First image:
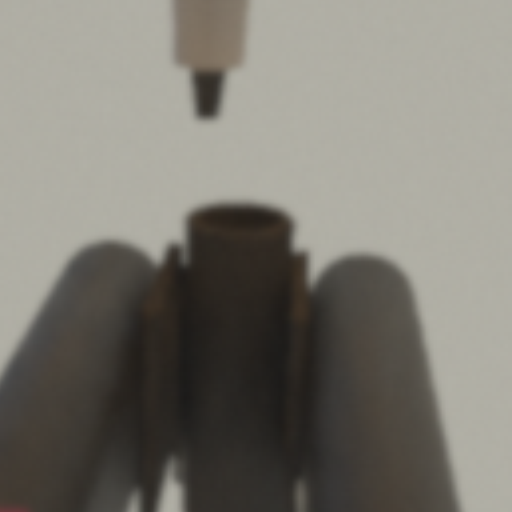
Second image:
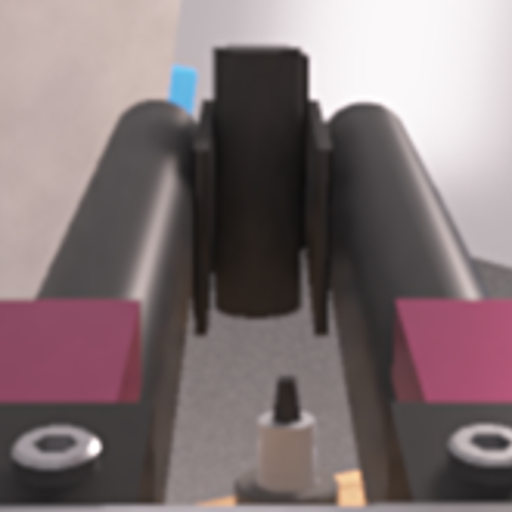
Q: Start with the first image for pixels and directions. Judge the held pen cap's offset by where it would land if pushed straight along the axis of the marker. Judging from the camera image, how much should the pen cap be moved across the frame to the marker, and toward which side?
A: 3.9 mm toward the left

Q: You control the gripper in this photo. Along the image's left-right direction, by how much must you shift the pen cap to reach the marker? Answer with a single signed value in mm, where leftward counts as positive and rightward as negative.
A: +3.9 mm
